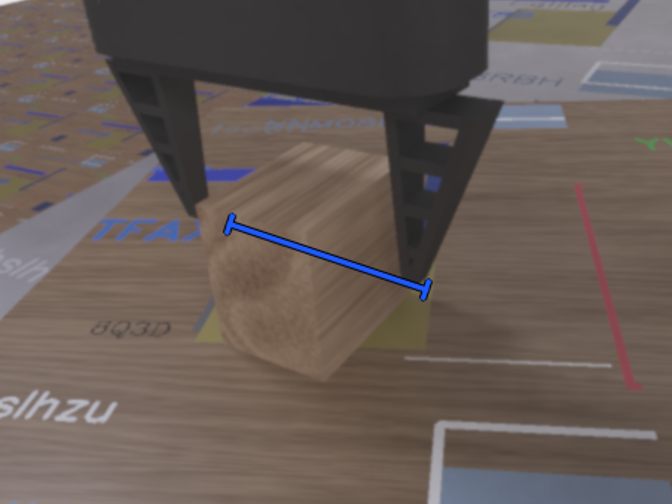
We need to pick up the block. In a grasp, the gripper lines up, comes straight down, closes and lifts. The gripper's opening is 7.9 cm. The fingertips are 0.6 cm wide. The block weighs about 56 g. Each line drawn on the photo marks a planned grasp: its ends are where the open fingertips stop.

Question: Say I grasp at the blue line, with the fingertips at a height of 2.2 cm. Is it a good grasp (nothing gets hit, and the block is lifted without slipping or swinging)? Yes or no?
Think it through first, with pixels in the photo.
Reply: Open fingertips: (229, 224) and (425, 289)
Way in: clear.
The fingers overlap it by 2.6 cm from their tips.
Width at the pads: 3.8 cm
Once gripped, the pads press on it about 5° from head-on.
Weight: about 56 g
Center of mass: (313, 252), 0.3 cm horizontally from the middle of where it's gripped
The pads can hold that.
Answer: Yes
